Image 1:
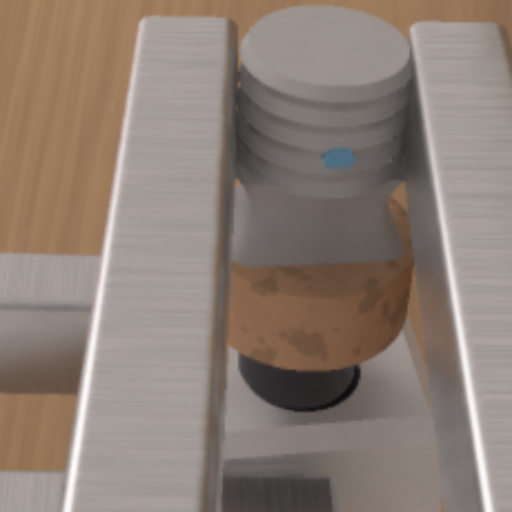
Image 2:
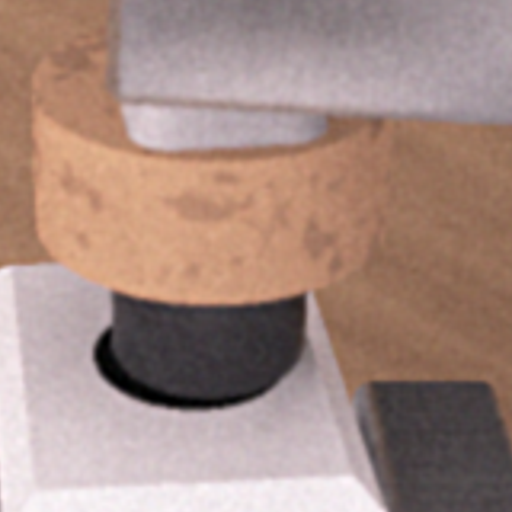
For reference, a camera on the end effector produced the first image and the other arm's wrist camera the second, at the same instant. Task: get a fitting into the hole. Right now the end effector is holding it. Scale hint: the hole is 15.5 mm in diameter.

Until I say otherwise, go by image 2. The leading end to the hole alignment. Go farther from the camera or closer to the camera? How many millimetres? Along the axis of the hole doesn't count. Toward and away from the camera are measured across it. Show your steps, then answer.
Image 2: leading end at (208, 348), hole at (190, 355)
Image 1: leading end at (295, 368), hole at (301, 368)
Let g be the gap along the axis, d the offset away from image 2's camera, and s the offset to the right in image 2
s ≈ 1.4 mm
In image 2 it looks 0.6 mm out along the axis: 0.84 g + 0.55 d = 0.6
In image 1 it looks -0.8 mm across the axis (right is positive): 1.0 d + 0.07 s = -0.8
Solving: g = 1.3 mm, d = -0.9 mm
Answer: farther, 0.9 mm
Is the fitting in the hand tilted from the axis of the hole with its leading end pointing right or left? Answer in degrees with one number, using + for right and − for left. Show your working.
Leading end at (208, 348)
20 mm back along its center line: (212, 115)
If it were straight, that would be at (218, 118)
The difference has a component of 6.7 px left
At about 13.68 px/mm, that's 6.7 / 13.68 = 0.5 mm
Its back end leans asin(0.5 / 20) = 1° that way, so its leading end points right
Answer: 1
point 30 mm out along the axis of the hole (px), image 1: (314, 185)
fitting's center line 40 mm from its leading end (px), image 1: (322, 109)
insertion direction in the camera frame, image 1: [-0.04, 0.87, 0.50]
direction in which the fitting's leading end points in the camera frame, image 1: [-0.07, 0.88, 0.48]
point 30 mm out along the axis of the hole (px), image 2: (204, 2)
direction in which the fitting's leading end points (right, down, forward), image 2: [0.02, 0.84, 0.54]
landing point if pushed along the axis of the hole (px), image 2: (207, 362)
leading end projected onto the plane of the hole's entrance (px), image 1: (295, 375)
